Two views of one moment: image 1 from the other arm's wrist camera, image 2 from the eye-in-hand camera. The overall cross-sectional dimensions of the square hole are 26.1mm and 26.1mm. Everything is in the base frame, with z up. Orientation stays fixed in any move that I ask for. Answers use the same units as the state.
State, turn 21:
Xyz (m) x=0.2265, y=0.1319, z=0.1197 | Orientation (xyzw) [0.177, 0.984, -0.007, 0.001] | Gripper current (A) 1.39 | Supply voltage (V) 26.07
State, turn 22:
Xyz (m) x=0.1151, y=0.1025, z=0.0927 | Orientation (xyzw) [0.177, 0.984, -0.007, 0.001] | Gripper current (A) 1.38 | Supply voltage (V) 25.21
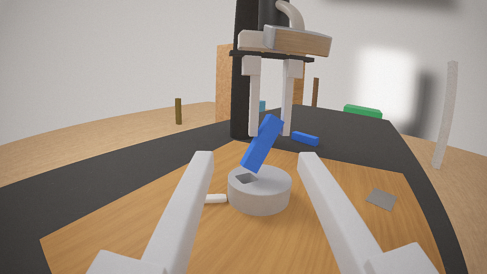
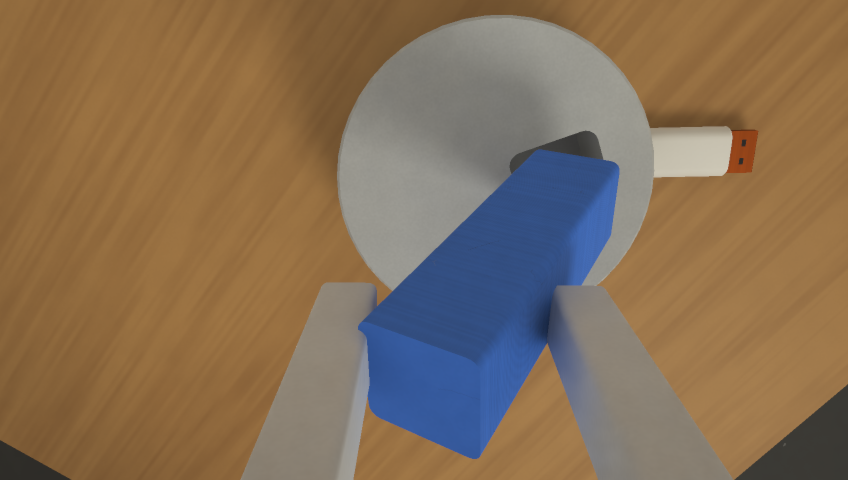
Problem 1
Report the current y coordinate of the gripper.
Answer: 0.1025
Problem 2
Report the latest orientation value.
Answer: [0.177, 0.984, -0.007, 0.001]
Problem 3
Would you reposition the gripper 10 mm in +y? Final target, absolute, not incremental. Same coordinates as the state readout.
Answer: x=0.1151, y=0.1125, z=0.0927
